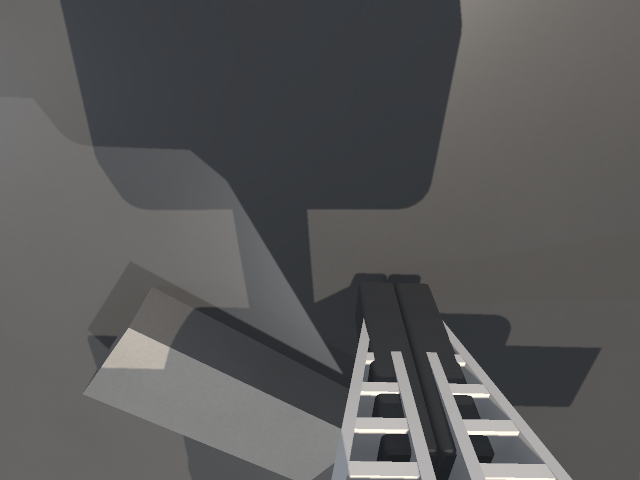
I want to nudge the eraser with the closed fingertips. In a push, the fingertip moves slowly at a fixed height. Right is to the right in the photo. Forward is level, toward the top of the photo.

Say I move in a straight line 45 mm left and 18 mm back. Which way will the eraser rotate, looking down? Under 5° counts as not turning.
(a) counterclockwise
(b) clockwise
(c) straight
a
